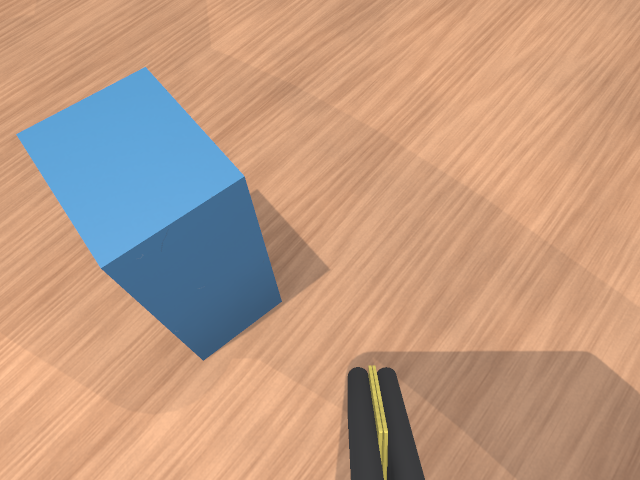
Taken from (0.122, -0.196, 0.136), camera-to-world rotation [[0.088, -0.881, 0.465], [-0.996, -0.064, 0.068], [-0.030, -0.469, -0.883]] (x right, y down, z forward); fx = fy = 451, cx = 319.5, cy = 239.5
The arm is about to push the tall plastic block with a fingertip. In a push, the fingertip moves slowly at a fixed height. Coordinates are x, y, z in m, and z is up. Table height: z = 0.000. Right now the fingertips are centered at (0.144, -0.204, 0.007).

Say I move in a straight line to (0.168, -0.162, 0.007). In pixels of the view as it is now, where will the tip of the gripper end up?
(236, 299)

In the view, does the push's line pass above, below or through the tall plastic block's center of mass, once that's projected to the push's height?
Through it

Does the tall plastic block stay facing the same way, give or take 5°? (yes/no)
yes
